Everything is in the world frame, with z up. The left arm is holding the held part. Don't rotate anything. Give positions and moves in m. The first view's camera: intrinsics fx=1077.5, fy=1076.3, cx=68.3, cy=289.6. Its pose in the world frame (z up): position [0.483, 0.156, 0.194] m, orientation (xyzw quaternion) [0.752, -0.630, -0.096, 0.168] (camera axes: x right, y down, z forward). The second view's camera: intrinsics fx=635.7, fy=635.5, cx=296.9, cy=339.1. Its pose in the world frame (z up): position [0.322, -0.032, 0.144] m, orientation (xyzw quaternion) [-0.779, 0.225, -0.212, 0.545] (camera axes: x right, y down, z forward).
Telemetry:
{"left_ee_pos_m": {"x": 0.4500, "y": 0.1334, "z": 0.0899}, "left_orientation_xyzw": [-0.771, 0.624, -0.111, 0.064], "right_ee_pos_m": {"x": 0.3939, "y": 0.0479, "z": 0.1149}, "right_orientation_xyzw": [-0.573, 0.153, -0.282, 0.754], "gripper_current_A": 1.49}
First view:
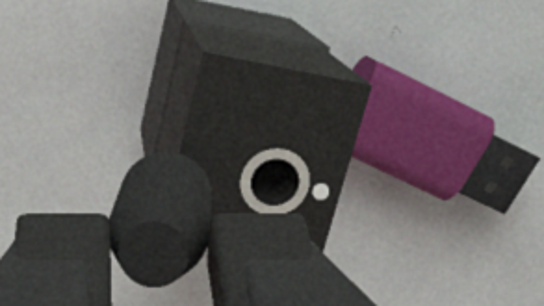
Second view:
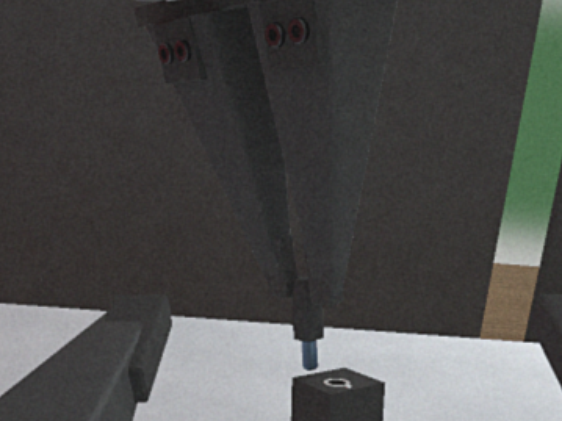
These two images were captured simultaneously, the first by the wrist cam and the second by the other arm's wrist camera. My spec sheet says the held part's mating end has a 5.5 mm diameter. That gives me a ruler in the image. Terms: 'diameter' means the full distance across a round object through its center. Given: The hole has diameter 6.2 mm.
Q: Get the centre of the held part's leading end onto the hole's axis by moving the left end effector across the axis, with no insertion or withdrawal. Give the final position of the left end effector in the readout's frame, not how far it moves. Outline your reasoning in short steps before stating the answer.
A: Now at {"x": 0.4500, "y": 0.1334, "z": 0.0899}
Move by {"x": 0.0010, "y": -0.0132, "z": 0.0013}
x: 0.4500 + 0.0010 = 0.4510
y: 0.1334 - 0.0132 = 0.1202
z: 0.0899 + 0.0013 = 0.0912
Final answer: {"x": 0.4510, "y": 0.1202, "z": 0.0912}

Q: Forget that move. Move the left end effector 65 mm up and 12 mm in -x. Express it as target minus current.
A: {"x": -0.0120, "y": 0.0000, "z": 0.0650}
